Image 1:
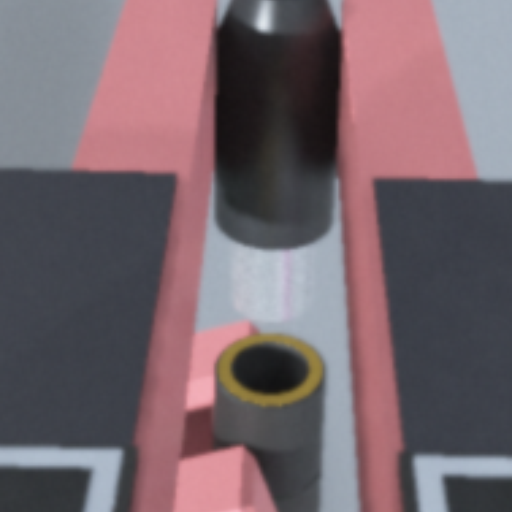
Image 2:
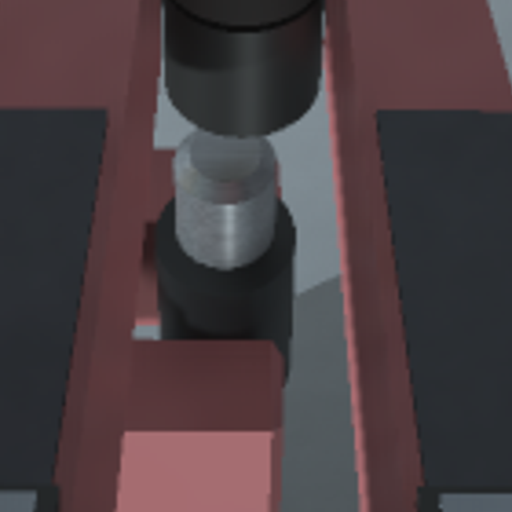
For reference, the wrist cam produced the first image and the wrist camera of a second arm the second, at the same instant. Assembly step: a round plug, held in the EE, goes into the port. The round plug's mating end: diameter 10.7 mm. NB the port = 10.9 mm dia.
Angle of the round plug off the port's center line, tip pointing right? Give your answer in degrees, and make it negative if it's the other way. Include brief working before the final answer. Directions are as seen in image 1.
Tip at [272, 305]
30 mm back along its center line: [277, 103]
If it were straight, that would be at [277, 103]
The difference has a component of 0.0 px left
At about 8.21 px/mm, that's 0.0 / 8.21 = 0.0 mm
Its rear end leans asin(0.0 / 30) = 0° that way
Answer: 0
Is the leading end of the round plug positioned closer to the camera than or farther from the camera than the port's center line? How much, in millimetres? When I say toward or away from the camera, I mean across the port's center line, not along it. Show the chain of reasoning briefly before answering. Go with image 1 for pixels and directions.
Image 1: tip at [272, 305], port at [270, 367]
Image 2: tip at [225, 152], port at [242, 78]
Let g be the gap along the axis, d the offset away from image 1's camera, and s the offset to the right in image 1
s ≈ 0.0 mm
In image 1 it looks 7.7 mm out along the axis: 0.76 g + 0.65 d = 7.7
In image 2 it looks -1.7 mm across the axis (right is positive): 1.0 d = -1.7
Solving: g = 11.6 mm, d = -1.7 mm
Answer: closer, 1.7 mm
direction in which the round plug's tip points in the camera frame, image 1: [-0.03, 0.93, 0.37]
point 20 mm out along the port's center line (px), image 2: [241, 203]
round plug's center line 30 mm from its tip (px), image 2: [225, 319]
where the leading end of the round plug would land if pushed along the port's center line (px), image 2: [225, 78]
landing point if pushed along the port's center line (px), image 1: [270, 376]
